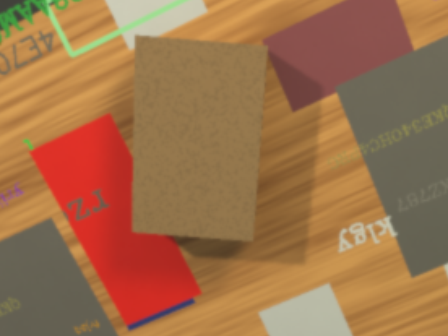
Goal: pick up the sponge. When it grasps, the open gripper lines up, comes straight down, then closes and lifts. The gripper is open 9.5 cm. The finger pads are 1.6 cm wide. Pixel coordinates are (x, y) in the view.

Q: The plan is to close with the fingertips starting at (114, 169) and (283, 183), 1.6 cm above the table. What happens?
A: It's held firmly, and lifts cleanly.
